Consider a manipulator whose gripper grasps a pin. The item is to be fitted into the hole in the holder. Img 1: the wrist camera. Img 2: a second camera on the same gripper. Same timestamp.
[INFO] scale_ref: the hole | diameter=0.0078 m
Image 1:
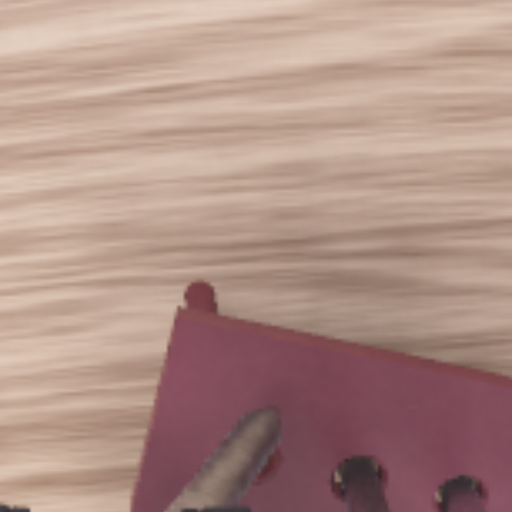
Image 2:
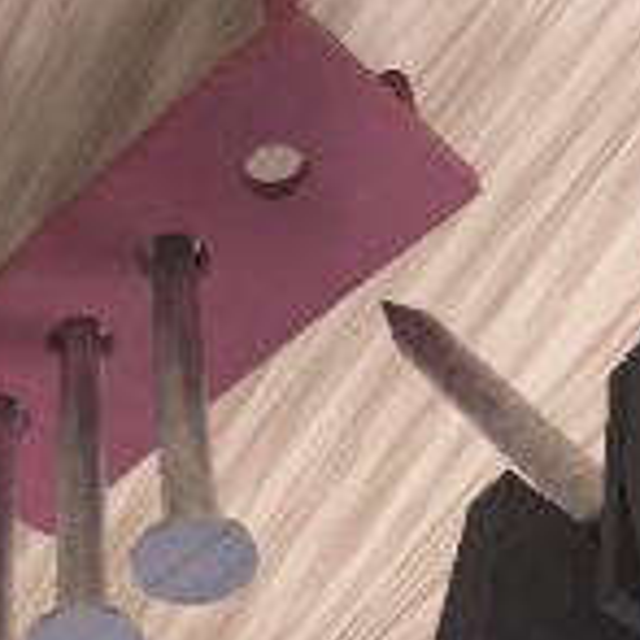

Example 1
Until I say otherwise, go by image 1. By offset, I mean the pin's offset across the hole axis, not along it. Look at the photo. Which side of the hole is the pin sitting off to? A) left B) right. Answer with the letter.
B
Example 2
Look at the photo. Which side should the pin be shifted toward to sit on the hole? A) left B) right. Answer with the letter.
A
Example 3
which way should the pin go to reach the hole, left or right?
left
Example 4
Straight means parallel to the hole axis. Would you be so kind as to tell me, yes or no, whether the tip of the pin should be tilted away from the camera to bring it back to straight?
No
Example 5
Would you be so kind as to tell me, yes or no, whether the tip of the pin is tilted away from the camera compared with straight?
Yes
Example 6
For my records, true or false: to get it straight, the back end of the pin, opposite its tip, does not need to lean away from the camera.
False
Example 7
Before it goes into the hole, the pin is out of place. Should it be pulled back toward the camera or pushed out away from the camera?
Pushed out
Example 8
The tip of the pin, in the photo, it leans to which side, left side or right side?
right
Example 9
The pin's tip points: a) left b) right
b
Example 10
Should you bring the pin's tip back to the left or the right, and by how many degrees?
The left, 18°
